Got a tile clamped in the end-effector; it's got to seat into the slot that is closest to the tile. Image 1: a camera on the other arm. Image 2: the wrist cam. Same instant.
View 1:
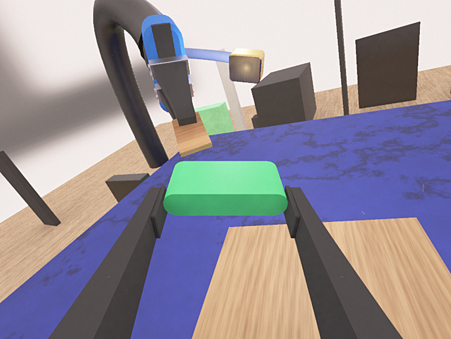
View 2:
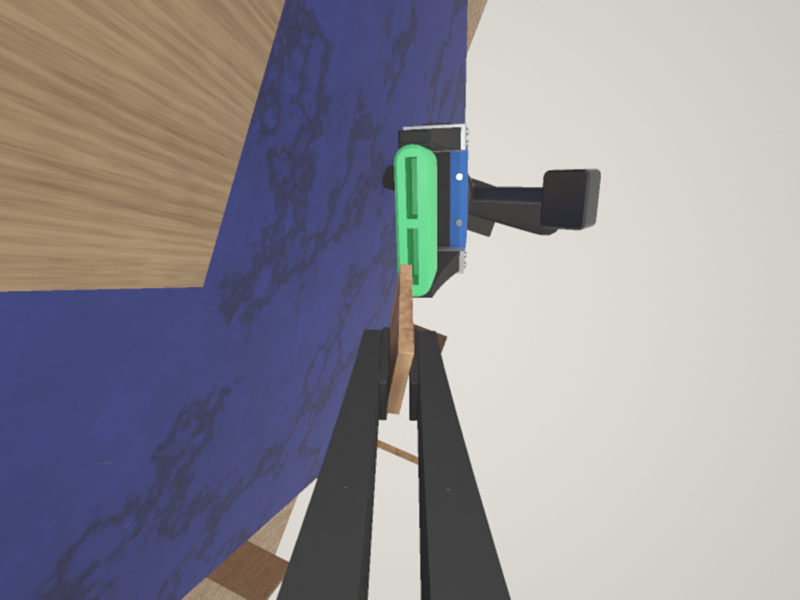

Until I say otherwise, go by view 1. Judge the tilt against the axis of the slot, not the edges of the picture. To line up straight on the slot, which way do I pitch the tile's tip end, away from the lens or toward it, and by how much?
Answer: Toward the lens, 5°
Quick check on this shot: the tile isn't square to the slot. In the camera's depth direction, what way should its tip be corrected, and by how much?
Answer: Toward the camera, 5°
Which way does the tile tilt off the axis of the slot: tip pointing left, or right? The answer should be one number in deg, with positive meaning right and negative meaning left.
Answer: 18
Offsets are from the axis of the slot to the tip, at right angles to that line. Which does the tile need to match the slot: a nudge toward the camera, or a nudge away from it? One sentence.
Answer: It needs a nudge toward the camera.
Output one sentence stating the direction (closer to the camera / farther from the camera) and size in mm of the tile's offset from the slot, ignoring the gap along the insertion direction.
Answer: The tile is 2 mm farther from the camera.
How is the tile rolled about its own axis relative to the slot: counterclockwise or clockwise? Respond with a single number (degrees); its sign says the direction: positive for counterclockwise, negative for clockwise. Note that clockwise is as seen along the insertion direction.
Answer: -13
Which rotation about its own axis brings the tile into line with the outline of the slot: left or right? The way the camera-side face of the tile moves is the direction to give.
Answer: Right
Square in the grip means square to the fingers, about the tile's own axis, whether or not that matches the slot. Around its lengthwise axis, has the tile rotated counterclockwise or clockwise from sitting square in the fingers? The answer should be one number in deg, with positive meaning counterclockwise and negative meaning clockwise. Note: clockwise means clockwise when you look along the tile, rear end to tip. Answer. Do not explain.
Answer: -8
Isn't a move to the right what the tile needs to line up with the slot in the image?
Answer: Yes
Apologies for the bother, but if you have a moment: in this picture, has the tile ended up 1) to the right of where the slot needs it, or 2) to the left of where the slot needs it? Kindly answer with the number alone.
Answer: 2
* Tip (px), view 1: [196, 149]
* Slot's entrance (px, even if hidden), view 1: [203, 170]
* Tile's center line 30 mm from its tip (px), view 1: [189, 128]
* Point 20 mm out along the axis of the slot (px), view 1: [205, 155]
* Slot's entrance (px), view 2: [412, 257]
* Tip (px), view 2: [400, 292]
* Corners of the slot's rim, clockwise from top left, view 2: [406, 228], [417, 228], [418, 285], [408, 284]
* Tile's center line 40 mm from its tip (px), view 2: [399, 363]
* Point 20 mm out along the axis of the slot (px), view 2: [405, 267]
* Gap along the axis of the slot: 29 mm
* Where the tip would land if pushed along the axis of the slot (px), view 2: [411, 274]
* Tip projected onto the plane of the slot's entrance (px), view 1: [191, 171]
